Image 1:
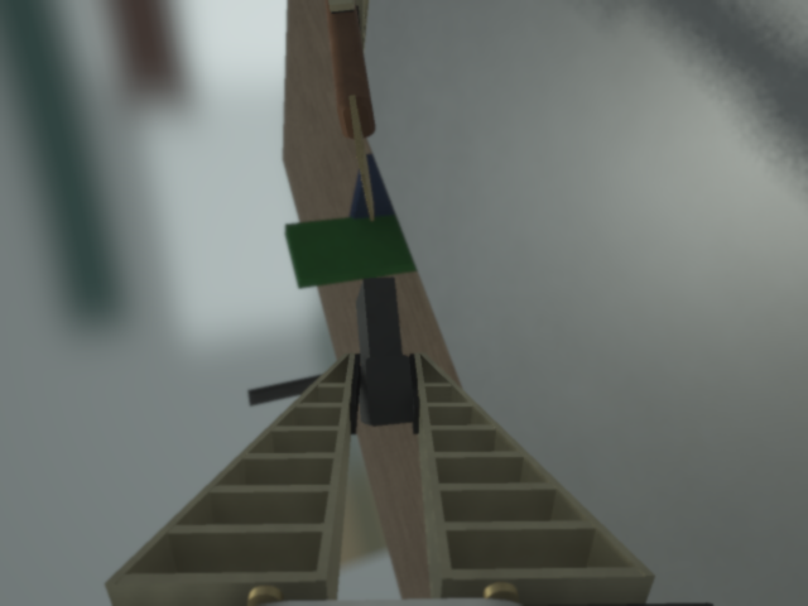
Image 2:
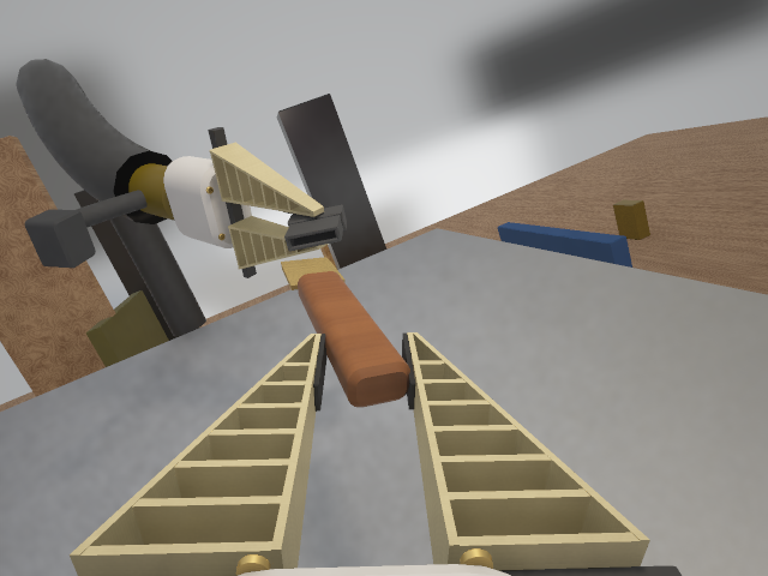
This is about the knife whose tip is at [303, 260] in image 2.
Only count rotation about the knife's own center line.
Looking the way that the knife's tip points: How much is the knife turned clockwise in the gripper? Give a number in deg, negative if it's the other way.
-0.5

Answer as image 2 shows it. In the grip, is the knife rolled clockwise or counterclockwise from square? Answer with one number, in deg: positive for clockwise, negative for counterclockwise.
-0.5

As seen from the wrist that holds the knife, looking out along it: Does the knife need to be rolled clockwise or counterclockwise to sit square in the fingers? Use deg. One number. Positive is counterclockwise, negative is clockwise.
-0.5

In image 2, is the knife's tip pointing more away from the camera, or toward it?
away
